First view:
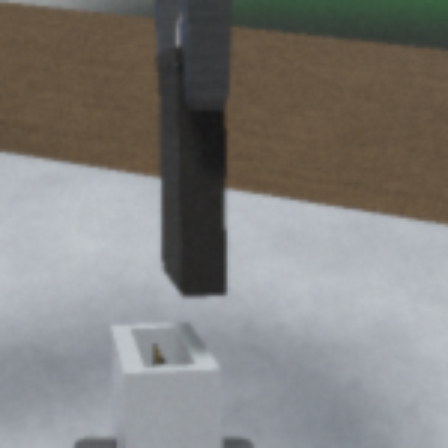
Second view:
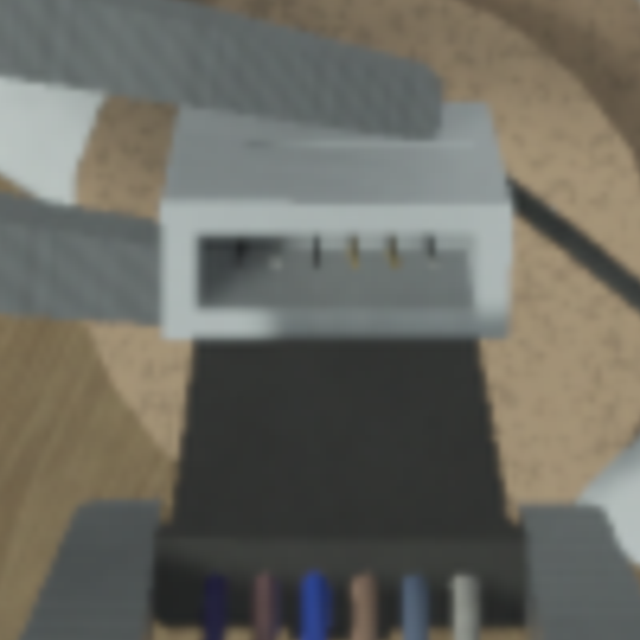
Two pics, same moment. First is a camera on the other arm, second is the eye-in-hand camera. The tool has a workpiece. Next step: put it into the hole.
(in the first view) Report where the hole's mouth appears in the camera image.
(160, 345)
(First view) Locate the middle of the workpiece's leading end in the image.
(192, 282)
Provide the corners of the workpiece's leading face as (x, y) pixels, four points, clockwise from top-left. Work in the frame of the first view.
(162, 270), (201, 269), (227, 296), (181, 297)
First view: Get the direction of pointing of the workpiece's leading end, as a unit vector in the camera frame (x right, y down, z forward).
[0.02, 1.00, 0.04]
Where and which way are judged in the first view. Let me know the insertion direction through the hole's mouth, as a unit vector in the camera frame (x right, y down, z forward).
[0.02, 1.00, 0.04]
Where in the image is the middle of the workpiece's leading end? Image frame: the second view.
(335, 369)
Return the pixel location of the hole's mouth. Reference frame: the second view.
(336, 272)
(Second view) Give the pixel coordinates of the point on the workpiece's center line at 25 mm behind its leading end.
(339, 544)
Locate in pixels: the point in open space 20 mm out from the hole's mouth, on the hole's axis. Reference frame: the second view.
(339, 389)
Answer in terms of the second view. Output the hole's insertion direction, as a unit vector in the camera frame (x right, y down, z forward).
[0.00, -0.22, 0.98]
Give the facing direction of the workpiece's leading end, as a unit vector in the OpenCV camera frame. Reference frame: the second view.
[0.00, -0.22, 0.98]
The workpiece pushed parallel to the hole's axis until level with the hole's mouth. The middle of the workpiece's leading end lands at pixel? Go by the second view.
(334, 323)
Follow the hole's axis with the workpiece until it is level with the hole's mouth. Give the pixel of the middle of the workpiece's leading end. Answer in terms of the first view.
(193, 344)
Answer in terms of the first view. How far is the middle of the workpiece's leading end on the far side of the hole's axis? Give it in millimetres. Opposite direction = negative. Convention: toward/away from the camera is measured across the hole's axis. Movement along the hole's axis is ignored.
0.4
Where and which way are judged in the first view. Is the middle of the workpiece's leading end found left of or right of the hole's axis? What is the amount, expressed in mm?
right, 4.2 mm
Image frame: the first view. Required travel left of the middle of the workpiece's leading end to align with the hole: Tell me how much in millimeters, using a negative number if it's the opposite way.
4.2
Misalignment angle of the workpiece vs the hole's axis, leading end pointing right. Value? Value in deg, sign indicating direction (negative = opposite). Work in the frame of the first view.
0
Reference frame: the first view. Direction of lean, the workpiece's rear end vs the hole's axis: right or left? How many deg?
0°
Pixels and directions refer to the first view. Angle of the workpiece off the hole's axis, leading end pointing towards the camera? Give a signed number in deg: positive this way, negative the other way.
0
